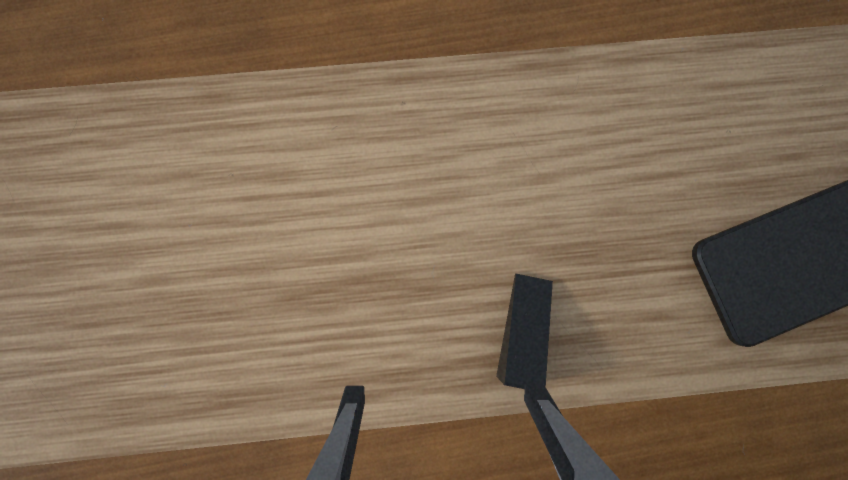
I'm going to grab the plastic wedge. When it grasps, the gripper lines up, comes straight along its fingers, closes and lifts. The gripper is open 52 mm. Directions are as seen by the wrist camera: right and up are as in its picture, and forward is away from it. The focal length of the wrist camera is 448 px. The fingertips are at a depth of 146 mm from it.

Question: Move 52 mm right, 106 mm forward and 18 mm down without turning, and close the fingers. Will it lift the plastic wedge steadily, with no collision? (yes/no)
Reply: no

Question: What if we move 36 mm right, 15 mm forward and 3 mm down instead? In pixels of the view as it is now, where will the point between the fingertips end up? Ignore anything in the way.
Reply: (542, 388)

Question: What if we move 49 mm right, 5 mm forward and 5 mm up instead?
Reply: (590, 373)

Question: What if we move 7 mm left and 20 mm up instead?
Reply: (423, 330)

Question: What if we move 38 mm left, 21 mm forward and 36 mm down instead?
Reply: (341, 471)

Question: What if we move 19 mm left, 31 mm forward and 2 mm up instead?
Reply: (393, 360)

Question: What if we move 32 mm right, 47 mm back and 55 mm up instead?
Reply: (599, 218)

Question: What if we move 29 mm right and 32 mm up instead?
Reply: (534, 294)

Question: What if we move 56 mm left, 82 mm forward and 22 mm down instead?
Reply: (327, 381)
